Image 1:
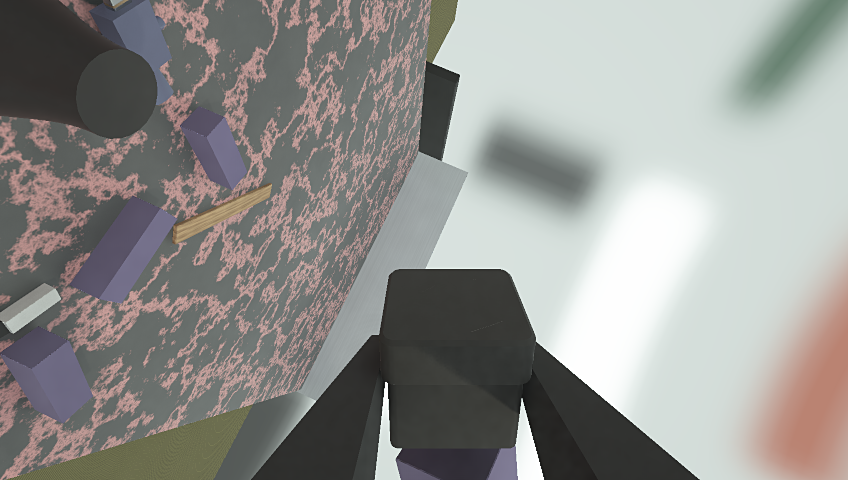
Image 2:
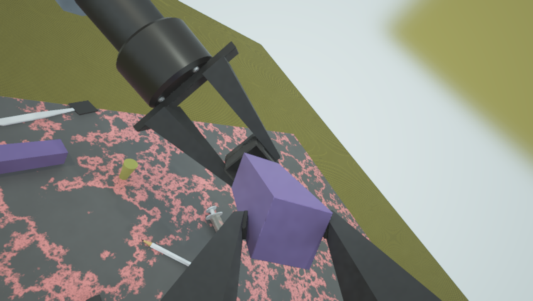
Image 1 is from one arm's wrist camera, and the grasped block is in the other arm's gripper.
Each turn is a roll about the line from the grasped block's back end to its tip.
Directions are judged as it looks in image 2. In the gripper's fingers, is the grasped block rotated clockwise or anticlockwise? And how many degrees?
clockwise, 21.0 deg
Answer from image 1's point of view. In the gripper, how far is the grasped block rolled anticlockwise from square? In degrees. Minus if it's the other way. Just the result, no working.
21.0
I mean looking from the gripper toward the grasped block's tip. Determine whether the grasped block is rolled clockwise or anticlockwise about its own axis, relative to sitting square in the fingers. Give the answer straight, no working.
clockwise
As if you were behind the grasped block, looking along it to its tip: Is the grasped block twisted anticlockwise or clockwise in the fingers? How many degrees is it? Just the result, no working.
clockwise, 21.0 deg
